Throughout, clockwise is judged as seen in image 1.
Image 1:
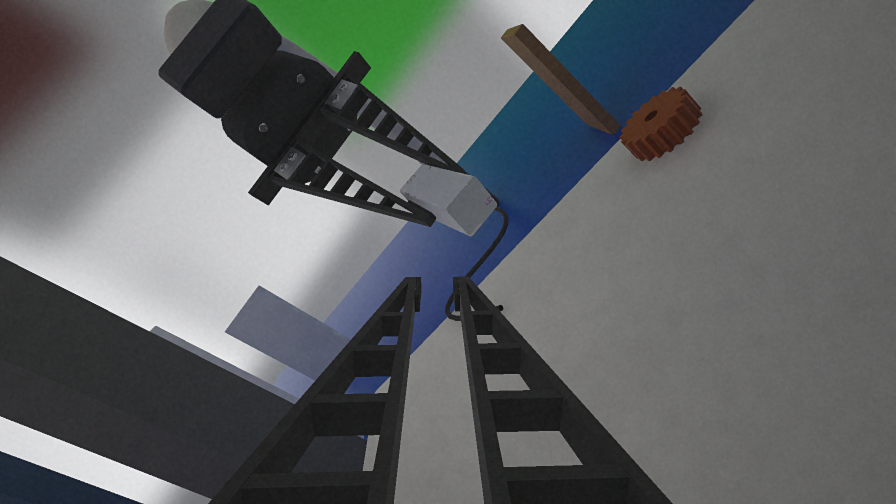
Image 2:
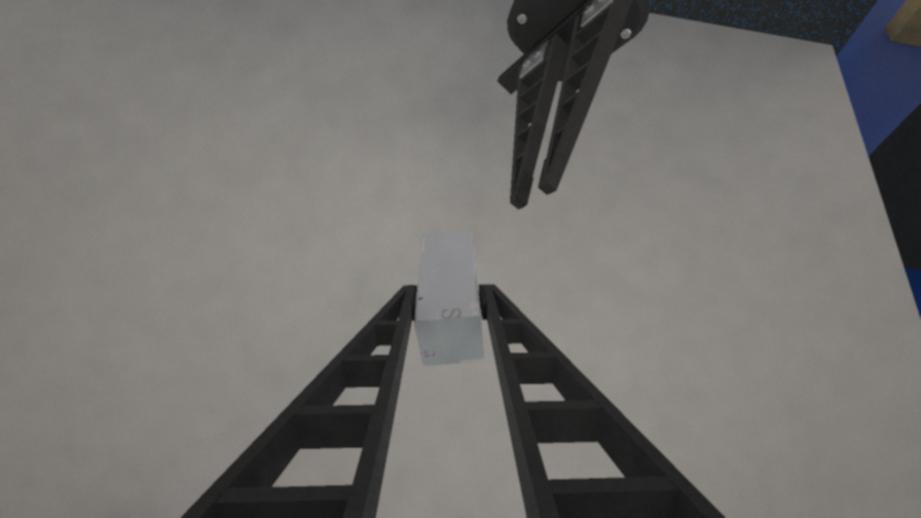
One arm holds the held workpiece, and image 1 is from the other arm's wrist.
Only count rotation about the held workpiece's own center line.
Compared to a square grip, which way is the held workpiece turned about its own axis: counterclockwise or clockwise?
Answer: clockwise
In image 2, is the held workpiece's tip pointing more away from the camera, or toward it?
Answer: away
